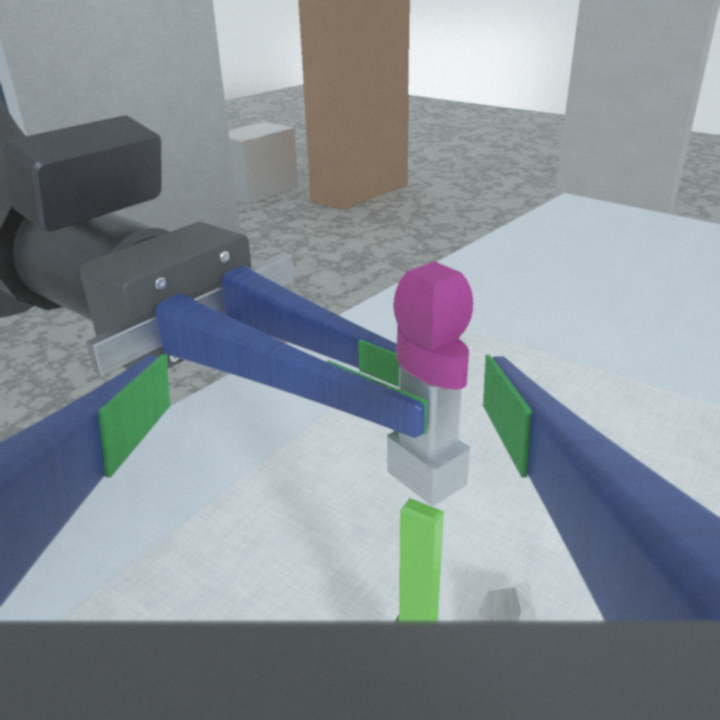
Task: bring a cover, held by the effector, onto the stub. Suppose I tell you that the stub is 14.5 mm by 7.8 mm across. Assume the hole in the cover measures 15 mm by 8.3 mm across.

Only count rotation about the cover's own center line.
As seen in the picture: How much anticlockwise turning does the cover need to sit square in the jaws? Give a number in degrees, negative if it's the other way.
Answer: 12

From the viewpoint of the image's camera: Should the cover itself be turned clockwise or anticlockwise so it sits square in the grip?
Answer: Anticlockwise

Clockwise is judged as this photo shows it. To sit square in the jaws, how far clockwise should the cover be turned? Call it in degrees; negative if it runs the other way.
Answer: -12
